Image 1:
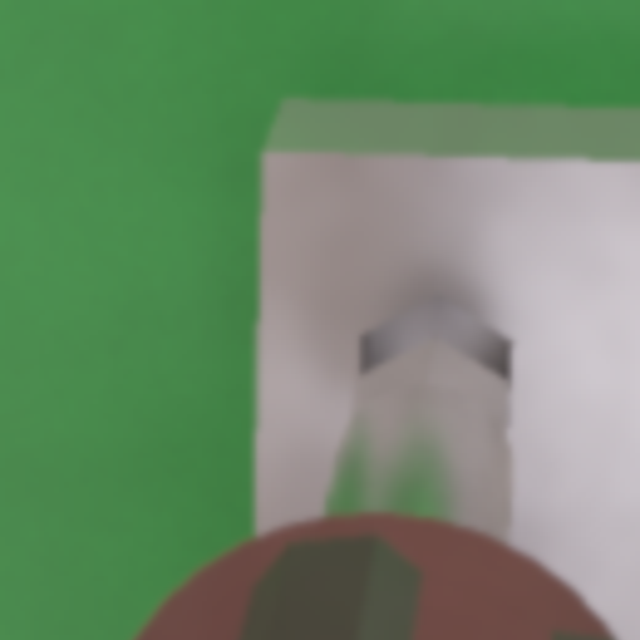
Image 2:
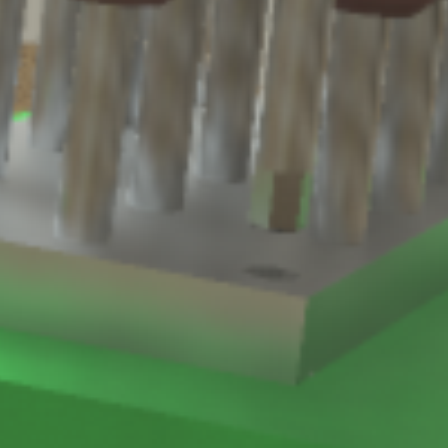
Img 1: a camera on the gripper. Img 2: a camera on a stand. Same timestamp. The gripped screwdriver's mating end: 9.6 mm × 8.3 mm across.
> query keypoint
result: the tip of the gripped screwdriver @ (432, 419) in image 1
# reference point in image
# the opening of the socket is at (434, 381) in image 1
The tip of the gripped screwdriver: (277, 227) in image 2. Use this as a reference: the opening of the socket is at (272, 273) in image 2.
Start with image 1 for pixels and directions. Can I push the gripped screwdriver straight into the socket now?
Yes. It's lined up and straight, so push it straight in.
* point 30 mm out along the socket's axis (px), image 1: (409, 547)
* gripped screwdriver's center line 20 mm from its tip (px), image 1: (414, 530)
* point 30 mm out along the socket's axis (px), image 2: (294, 90)
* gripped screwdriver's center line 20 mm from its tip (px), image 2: (292, 105)
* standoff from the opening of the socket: 7.5 mm
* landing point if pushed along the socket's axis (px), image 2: (271, 273)
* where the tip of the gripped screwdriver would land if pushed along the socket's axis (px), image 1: (437, 381)

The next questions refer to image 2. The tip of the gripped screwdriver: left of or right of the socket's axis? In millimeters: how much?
0.2 mm left
